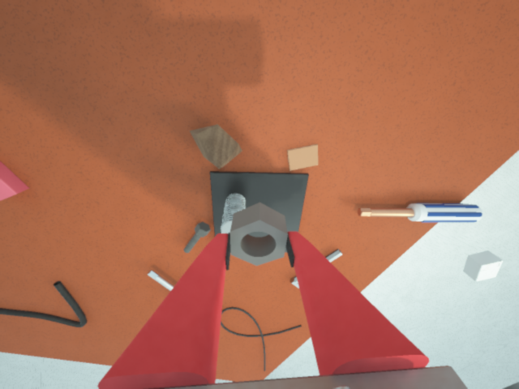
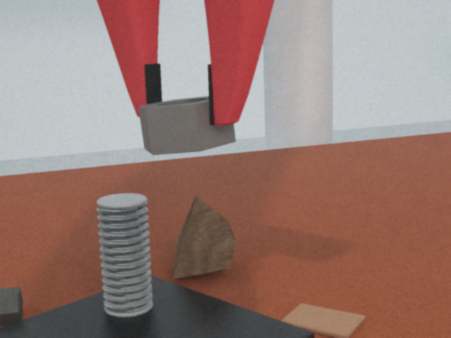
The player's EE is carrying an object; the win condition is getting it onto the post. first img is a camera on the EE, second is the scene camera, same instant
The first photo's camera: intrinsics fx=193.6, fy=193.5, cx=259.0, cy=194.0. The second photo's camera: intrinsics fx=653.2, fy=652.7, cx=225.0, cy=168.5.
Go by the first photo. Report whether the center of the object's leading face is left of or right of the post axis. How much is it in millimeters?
right, 18 mm
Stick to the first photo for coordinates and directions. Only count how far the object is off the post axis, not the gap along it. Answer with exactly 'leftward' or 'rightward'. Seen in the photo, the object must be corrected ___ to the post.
leftward
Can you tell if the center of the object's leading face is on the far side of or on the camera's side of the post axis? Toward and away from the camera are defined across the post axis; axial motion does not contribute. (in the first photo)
camera's side
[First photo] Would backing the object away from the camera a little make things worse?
No
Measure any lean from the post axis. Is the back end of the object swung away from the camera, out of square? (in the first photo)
Yes
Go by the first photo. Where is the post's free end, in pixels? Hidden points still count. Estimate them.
(233, 230)
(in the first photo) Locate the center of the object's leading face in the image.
(258, 225)
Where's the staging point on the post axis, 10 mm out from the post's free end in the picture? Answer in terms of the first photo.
(232, 239)
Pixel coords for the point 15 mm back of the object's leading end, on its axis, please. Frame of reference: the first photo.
(258, 242)
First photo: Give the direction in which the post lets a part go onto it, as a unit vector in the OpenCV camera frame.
[-0.06, -0.48, 0.88]
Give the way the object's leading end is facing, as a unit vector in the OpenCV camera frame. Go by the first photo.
[0.01, -0.52, 0.85]
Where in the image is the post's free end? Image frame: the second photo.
(121, 198)
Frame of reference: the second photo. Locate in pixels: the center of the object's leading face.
(189, 145)
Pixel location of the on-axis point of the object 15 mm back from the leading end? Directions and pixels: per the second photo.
(184, 106)
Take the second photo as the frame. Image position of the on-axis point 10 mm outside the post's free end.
(120, 173)
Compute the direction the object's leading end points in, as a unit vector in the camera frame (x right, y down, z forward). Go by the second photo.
[0.12, 0.98, 0.18]
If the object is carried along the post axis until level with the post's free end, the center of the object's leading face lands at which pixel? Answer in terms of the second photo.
(191, 195)
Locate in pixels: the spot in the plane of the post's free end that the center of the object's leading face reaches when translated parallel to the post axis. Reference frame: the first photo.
(257, 209)
